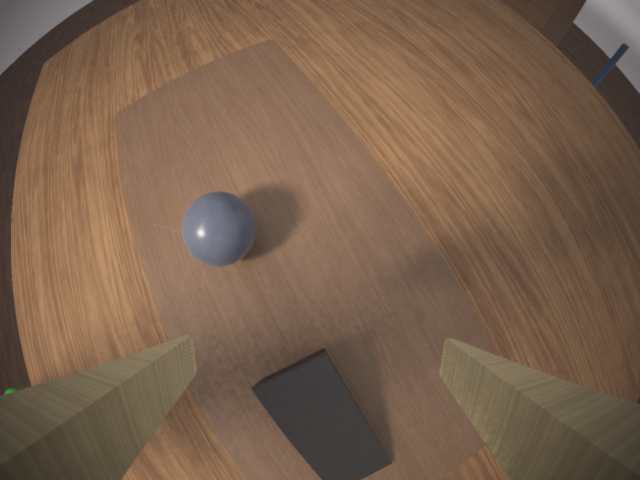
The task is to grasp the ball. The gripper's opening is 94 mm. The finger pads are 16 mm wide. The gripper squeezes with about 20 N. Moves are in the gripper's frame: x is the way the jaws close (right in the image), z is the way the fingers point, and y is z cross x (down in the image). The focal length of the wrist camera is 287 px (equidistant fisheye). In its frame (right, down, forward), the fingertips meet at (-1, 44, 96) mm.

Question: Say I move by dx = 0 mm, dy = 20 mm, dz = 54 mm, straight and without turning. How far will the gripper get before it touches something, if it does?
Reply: All the way
